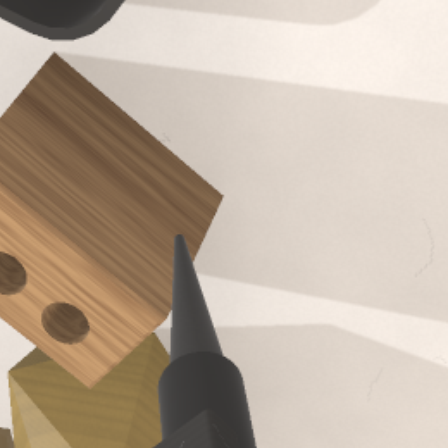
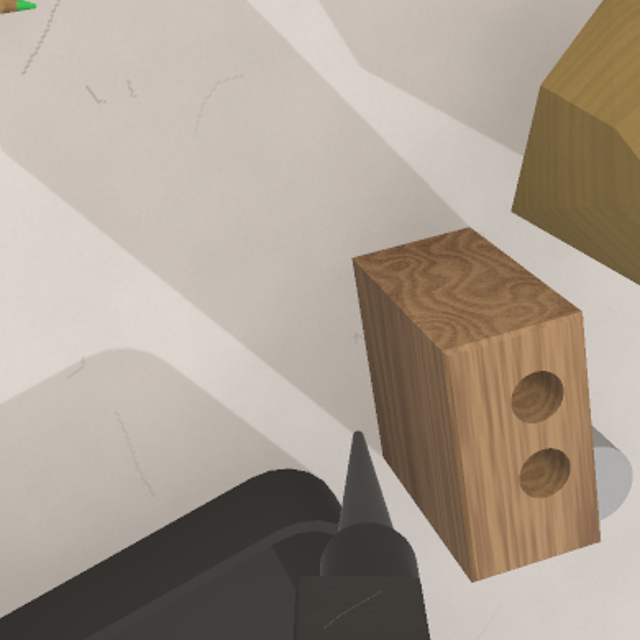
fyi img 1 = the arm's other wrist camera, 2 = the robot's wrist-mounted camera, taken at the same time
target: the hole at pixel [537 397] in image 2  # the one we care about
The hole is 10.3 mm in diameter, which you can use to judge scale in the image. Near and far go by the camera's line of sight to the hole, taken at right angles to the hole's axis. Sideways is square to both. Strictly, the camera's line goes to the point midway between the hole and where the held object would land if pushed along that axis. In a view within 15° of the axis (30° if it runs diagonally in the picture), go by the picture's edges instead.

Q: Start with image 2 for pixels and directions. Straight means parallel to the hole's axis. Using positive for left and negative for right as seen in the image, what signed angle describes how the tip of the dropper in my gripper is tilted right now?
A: -8°
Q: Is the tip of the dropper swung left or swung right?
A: It's swung right.
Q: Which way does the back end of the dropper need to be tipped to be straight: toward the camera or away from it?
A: The back end needs to be tipped away from the camera.
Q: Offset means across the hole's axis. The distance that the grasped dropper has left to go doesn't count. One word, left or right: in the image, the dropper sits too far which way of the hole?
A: left
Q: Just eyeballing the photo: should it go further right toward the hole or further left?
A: It should go further right.
